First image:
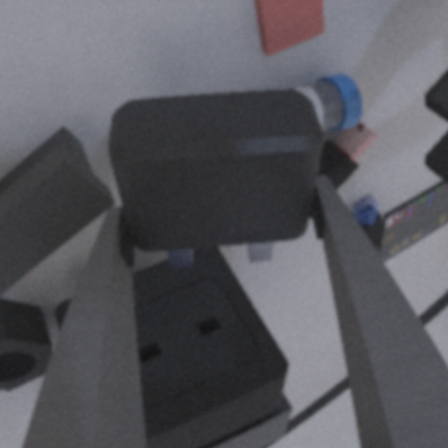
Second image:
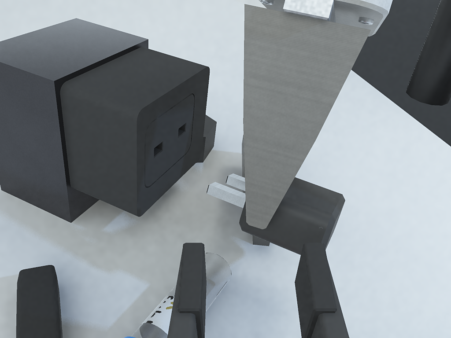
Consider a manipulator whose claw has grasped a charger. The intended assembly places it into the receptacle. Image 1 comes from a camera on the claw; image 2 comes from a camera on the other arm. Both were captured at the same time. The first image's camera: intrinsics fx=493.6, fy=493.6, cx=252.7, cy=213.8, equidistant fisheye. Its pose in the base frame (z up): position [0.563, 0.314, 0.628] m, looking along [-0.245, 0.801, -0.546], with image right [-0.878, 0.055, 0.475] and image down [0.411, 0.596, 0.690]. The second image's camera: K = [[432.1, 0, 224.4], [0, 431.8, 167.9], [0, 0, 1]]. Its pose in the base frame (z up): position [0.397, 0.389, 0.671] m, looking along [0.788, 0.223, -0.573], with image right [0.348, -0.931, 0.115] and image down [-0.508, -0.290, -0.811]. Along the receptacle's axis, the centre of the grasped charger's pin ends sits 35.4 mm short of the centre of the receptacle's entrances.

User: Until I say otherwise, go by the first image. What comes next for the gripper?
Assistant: Turn the charger 21° counterclockwise, as seen from its tail end. Move the charger 16.1 mm left and 5.5 mm towards the camera. Then push it straight in.
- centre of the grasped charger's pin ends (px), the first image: (220, 260)
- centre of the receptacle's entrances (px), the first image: (178, 338)
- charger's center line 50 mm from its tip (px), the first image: (214, 122)
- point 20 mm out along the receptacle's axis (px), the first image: (171, 311)
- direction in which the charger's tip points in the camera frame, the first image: [-0.02, 0.63, 0.78]
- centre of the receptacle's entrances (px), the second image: (170, 139)
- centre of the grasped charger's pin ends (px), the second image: (219, 182)
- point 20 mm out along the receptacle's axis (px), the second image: (206, 152)
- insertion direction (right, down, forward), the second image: [-0.90, -0.33, 0.29]
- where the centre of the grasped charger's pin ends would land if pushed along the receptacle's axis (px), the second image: (151, 156)
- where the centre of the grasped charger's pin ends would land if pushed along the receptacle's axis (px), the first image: (223, 317)
